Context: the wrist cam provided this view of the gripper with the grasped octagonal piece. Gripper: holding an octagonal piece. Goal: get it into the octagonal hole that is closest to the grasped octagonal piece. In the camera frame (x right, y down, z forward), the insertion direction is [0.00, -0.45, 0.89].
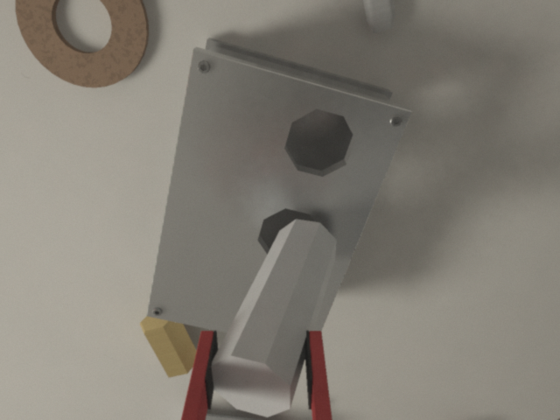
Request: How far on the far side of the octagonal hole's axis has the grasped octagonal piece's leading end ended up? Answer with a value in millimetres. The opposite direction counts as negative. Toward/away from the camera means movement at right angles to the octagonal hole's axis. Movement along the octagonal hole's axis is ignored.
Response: 2
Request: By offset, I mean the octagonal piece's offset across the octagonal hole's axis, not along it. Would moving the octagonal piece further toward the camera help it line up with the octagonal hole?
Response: Yes
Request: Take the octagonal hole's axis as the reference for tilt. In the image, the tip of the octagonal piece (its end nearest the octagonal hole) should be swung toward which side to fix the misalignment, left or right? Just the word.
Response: left
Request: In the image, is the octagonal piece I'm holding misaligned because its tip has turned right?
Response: Yes
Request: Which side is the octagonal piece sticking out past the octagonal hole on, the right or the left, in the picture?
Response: right
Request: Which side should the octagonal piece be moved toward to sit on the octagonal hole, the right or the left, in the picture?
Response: left
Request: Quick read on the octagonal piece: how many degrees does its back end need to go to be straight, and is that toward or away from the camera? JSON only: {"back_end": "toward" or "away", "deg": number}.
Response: {"back_end": "toward", "deg": 4}
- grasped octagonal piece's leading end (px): (307, 244)
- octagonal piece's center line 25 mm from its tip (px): (293, 278)
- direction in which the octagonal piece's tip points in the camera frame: [0.28, -0.51, 0.81]
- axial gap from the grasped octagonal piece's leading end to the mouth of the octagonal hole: 6 mm
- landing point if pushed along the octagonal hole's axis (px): (306, 238)
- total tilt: 17°
